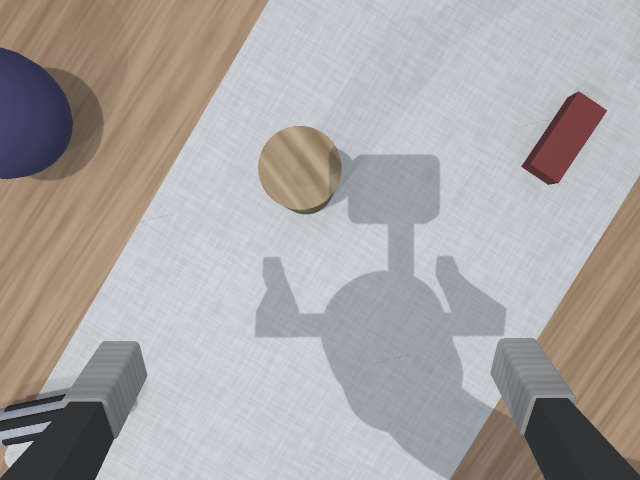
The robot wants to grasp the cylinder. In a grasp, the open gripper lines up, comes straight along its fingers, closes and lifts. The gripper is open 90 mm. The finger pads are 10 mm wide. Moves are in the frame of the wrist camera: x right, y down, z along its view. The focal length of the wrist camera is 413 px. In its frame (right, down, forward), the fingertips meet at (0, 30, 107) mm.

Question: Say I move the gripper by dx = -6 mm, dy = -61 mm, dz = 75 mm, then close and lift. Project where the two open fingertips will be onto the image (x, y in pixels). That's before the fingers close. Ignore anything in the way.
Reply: (204, 170) and (408, 169)

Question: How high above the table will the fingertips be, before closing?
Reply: 70 mm

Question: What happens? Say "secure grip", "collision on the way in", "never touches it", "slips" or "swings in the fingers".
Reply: secure grip
